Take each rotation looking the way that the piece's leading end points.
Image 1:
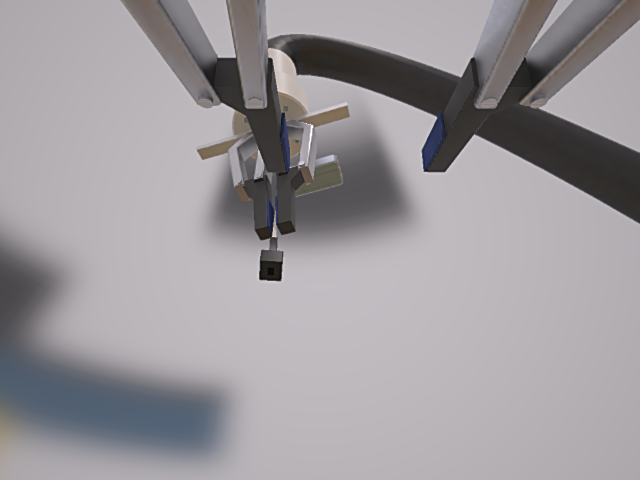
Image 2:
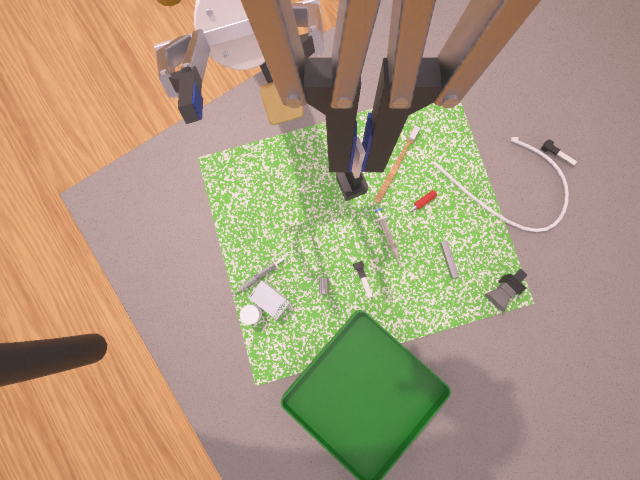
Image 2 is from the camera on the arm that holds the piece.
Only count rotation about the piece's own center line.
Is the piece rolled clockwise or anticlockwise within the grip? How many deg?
anticlockwise, 22°
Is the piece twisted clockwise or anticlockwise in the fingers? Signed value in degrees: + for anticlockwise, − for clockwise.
+22
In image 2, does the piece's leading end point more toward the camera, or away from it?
away
